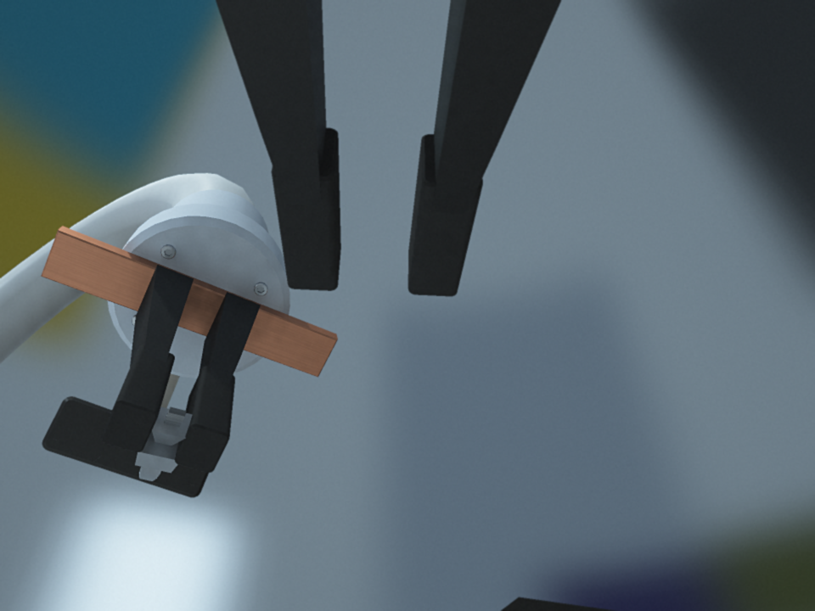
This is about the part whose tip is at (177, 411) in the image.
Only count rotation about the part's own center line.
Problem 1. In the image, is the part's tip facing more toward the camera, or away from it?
toward
